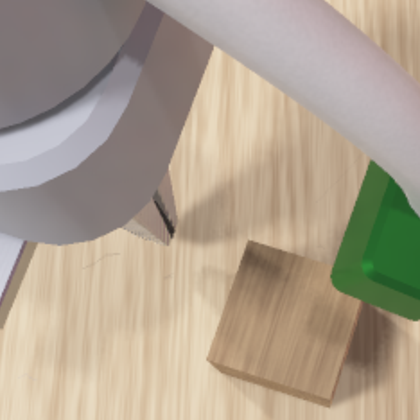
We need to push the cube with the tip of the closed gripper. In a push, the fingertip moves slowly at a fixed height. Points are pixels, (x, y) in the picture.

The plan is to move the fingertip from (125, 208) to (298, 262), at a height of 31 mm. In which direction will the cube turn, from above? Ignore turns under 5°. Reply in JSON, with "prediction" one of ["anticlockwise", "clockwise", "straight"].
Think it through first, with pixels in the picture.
In the picture, it goes mostly right.
The center of mass is at (290, 327). Projected to the push's height, it's at (289, 320).
The push's line passes above the center of mass.
Pushing right, above the center of mass, turns it clockwise.
Answer: {"prediction": "clockwise"}
